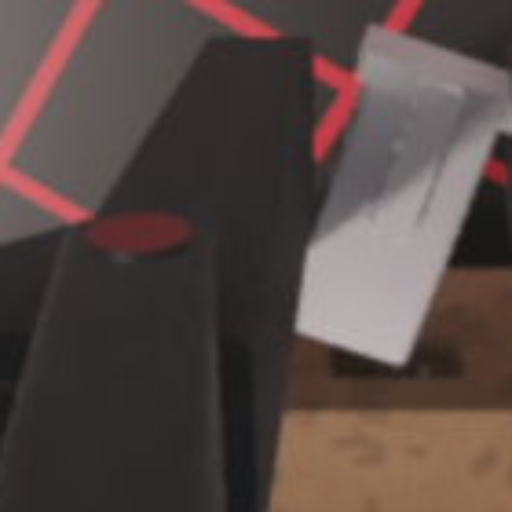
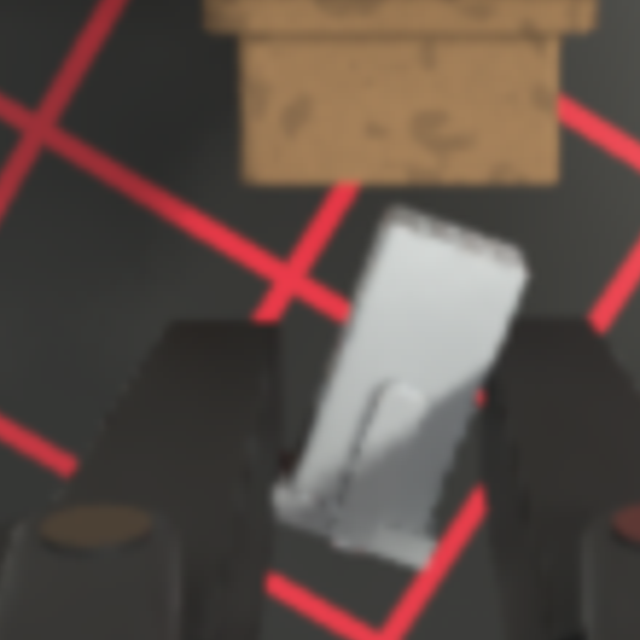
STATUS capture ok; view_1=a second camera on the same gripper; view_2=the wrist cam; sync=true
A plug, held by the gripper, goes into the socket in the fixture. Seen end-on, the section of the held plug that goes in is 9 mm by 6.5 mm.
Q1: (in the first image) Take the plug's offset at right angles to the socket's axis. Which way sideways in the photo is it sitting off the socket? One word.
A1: left
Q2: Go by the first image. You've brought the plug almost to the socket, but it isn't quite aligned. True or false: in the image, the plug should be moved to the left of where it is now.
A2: False
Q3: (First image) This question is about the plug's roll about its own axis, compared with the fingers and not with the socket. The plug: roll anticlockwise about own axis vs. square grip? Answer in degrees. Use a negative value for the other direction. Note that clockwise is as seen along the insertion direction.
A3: 0
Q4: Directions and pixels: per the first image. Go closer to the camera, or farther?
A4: Farther.
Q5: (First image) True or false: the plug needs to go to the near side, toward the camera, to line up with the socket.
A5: False
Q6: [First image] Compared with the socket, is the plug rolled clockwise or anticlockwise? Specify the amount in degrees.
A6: 0°
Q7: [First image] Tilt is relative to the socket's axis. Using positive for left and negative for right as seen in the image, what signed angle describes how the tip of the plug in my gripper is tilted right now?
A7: 20°
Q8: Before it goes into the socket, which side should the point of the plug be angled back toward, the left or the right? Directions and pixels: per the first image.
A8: It should be angled back toward the right.
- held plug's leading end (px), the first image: x=342, y=327
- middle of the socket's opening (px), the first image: x=396, y=356
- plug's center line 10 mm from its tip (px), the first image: x=392, y=199
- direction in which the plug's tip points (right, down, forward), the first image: [-0.35, 0.91, 0.22]
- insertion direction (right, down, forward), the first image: [0.00, 0.97, 0.26]
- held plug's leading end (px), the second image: x=457, y=236
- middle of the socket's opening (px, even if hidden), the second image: x=398, y=162
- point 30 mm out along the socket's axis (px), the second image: x=397, y=608
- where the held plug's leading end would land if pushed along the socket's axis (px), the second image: x=457, y=171
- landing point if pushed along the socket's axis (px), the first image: x=343, y=380
